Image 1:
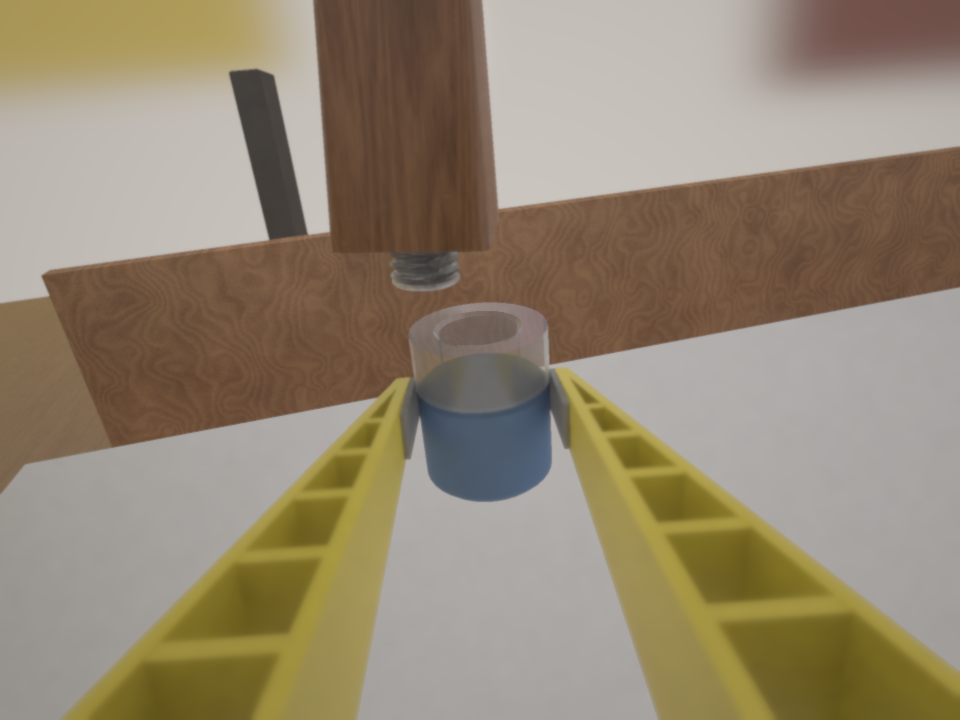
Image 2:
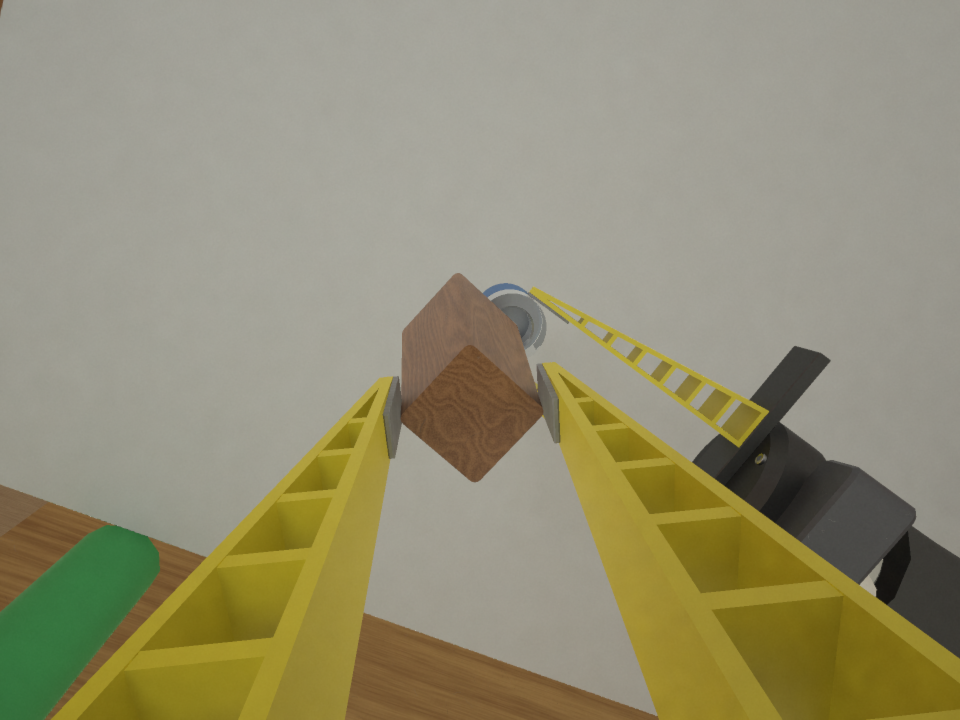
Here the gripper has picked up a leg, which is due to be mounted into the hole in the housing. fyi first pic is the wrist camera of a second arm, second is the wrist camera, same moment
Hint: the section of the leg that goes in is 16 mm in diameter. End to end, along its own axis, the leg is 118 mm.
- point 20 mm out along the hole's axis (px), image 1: (469, 230)
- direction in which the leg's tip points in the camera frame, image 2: [-0.07, -0.19, 0.98]

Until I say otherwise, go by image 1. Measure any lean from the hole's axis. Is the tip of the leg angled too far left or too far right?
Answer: Too far left

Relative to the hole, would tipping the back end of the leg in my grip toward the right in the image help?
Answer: No

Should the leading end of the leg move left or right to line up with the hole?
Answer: right
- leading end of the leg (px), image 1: (426, 281)
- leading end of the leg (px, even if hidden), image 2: (459, 326)
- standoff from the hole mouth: 0.5 cm
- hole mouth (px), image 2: (511, 328)
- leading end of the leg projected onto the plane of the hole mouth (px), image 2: (459, 324)
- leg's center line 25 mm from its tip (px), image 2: (461, 337)
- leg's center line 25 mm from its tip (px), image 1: (417, 167)
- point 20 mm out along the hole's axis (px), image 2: (516, 338)
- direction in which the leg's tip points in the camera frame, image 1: [0.03, 0.91, 0.40]
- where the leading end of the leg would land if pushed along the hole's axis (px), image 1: (428, 301)

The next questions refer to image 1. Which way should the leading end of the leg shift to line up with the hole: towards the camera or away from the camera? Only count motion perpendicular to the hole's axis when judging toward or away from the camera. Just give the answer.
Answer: towards

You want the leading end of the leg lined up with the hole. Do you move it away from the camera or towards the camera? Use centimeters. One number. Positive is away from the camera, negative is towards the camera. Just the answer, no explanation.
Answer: -1.9
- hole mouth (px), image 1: (477, 327)
